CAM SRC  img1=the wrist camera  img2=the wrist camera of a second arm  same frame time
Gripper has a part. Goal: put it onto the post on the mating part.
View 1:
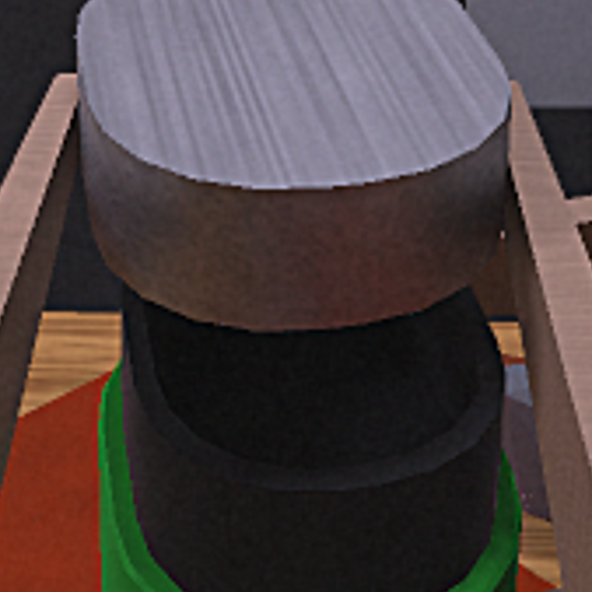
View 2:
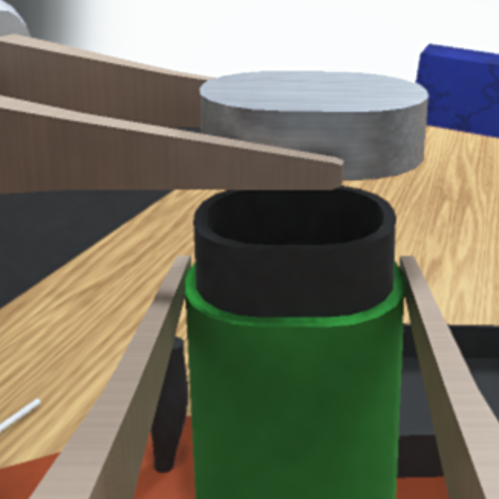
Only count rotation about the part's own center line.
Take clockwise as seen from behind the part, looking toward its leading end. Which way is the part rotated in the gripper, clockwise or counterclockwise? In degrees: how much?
counterclockwise, 13°

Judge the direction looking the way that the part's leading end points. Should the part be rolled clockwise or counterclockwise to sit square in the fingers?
clockwise

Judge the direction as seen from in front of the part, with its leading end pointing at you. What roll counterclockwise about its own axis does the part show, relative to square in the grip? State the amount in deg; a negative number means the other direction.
-13

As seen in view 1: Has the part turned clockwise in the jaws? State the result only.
no

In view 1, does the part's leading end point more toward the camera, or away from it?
away
